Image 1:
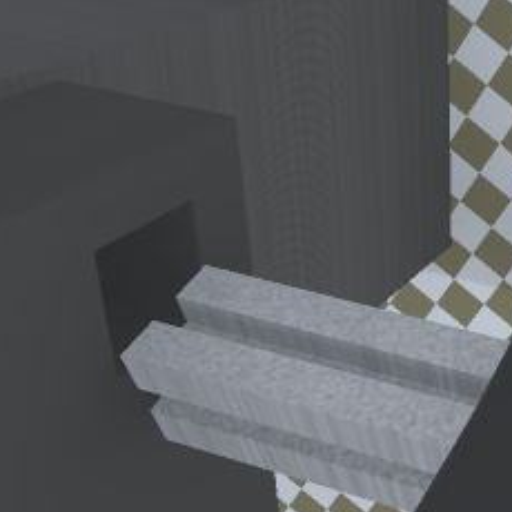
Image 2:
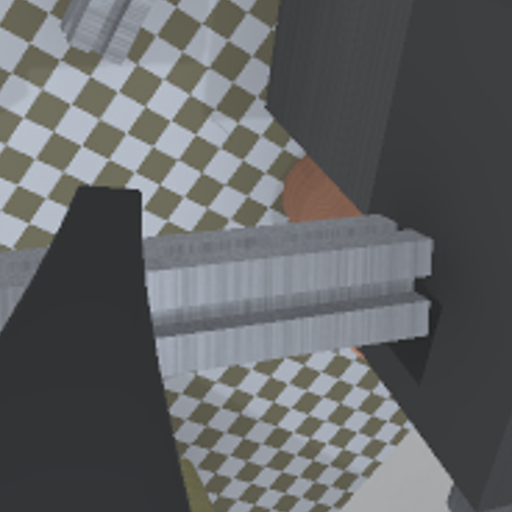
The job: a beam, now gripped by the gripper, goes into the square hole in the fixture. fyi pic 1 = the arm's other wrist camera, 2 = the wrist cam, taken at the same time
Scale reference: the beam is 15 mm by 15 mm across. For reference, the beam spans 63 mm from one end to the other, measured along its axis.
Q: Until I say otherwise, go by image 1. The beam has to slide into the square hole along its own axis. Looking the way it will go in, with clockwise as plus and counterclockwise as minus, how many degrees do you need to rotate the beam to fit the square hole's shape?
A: +17°
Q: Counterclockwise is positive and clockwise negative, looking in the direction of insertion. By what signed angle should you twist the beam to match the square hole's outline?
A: -17°
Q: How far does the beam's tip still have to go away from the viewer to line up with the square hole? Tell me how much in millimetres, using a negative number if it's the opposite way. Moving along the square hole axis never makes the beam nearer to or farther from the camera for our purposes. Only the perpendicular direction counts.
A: -5.6
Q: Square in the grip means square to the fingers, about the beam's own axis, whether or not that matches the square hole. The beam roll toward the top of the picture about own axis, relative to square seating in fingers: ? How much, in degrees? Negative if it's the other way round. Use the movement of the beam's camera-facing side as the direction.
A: -17
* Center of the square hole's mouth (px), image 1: (158, 284)
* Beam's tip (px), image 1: (185, 352)
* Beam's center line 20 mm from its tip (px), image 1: (332, 392)
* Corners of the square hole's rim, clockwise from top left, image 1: (93, 251), (198, 196), (213, 312), (117, 377)
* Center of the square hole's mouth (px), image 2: (403, 315)
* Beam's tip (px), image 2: (401, 272)
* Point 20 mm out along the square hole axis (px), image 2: (291, 331)
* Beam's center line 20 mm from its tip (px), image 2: (285, 286)
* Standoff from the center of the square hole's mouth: 2.3 mm
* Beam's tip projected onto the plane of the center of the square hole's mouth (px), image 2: (414, 270)
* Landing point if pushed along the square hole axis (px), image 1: (170, 347)
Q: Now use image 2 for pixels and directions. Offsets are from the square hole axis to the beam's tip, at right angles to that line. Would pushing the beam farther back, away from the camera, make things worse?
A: No
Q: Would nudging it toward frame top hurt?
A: Yes
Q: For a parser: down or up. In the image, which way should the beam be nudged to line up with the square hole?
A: down
